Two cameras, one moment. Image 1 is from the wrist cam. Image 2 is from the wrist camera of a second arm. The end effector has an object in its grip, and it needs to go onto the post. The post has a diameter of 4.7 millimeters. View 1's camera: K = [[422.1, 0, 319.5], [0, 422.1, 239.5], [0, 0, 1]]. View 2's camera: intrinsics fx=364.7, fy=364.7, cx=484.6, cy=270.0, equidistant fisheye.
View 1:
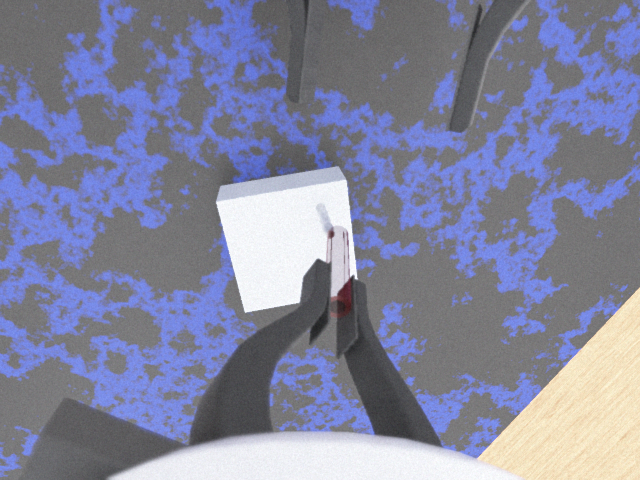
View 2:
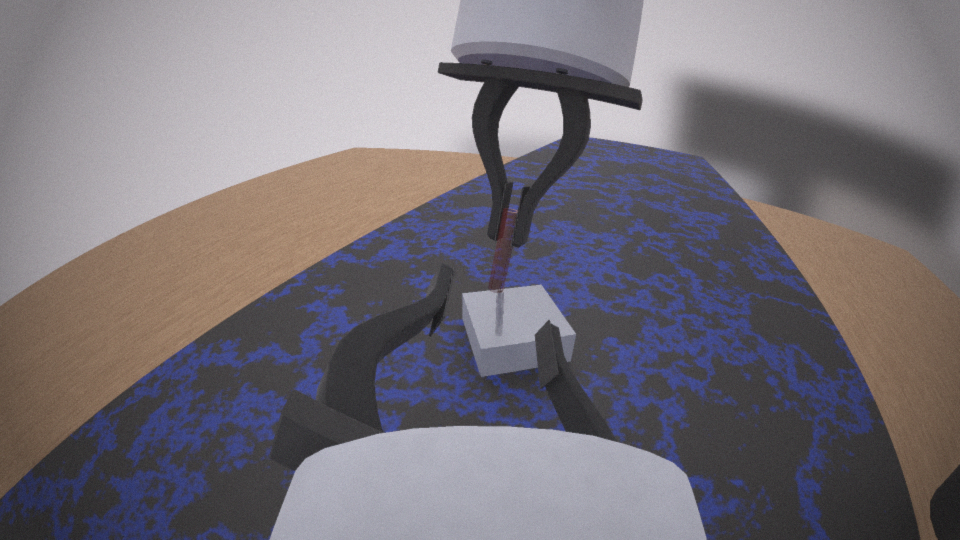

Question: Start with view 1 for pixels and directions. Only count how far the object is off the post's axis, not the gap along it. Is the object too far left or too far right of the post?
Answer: right
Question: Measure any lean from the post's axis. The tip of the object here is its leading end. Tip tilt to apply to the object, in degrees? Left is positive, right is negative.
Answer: +10°
